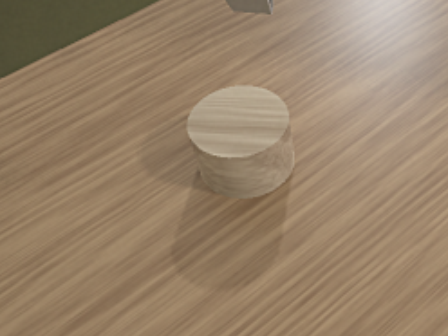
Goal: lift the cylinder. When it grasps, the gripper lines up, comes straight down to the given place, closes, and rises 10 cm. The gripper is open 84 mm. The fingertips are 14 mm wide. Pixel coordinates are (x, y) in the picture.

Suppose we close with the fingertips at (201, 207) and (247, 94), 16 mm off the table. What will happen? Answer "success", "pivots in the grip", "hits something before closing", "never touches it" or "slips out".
success
